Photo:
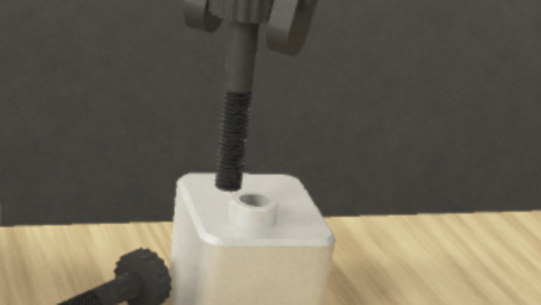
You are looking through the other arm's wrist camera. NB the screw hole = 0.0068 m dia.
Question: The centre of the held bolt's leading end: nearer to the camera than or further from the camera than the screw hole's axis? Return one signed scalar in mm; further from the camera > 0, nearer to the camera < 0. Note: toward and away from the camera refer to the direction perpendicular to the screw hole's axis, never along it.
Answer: -5.1
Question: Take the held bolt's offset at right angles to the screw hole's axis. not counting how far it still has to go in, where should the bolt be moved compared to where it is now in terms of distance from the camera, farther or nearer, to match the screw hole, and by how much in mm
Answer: farther, 5.1 mm
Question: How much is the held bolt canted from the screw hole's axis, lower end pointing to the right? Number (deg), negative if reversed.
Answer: 1
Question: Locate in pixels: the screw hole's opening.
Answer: (254, 200)
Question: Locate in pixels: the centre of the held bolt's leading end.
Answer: (228, 186)
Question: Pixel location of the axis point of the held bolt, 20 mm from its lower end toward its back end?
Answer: (237, 93)
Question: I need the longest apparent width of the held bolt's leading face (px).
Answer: 27
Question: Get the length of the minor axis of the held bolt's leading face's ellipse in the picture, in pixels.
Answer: 10
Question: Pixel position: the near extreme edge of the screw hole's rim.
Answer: (254, 206)
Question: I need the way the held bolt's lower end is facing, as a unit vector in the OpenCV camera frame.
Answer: [-0.07, 0.82, 0.56]
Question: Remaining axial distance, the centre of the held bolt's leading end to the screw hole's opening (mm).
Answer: 4.4 mm
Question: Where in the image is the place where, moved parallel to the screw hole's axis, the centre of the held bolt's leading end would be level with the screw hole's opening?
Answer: (225, 206)
